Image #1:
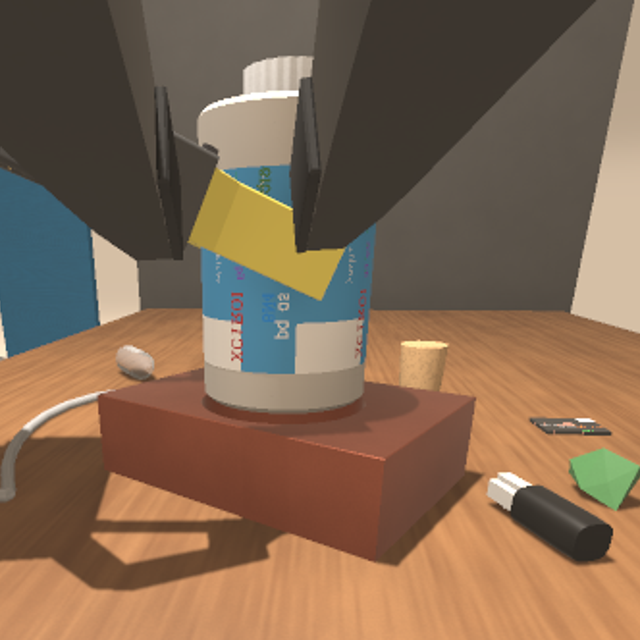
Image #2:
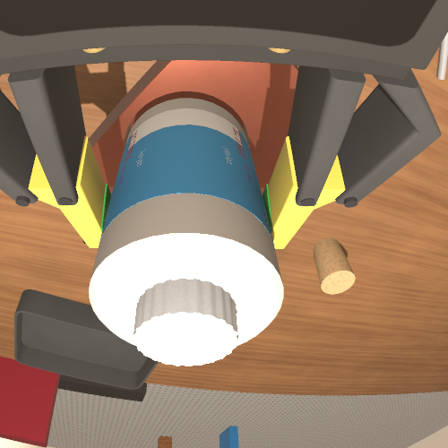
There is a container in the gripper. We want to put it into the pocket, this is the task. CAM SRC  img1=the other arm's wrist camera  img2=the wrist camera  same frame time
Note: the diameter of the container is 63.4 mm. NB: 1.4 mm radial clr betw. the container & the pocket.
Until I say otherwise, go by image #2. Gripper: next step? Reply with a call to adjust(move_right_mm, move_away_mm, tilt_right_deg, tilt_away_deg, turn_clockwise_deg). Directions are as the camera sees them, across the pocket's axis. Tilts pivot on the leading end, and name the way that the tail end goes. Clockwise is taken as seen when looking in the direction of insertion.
adjust(0.0, -0.2, 0, 0, 0)
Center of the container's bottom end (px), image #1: [283, 393]
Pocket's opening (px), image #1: [282, 400]
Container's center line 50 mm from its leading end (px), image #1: [286, 262]
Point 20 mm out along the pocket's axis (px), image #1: [283, 351]
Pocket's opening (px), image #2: [187, 149]
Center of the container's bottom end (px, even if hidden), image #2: [187, 153]
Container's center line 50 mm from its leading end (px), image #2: [186, 213]
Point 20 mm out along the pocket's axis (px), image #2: [187, 170]
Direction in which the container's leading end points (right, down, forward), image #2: [0.02, -0.69, 0.72]
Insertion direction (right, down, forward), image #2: [0.02, -0.69, 0.72]
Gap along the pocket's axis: 3.0 mm
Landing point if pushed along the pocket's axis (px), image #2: [187, 150]
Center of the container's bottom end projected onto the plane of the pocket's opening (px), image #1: [282, 400]
